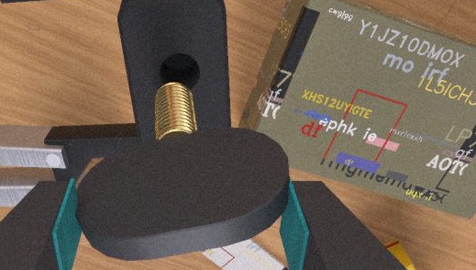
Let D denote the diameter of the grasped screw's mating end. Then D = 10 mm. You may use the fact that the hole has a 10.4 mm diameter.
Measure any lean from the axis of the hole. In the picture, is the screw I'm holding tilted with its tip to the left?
Yes
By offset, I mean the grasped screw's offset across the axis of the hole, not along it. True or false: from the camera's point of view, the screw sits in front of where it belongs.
False
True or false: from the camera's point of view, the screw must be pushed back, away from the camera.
False
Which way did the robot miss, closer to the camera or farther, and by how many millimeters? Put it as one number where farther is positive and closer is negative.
+6 mm
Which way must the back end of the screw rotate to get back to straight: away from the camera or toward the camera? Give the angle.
Toward the camera, 4°
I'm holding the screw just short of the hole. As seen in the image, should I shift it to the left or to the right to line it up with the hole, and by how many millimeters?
To the right, 2 mm
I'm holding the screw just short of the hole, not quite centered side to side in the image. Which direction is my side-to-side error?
Leftward.
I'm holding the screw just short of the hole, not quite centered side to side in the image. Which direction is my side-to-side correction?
Rightward.
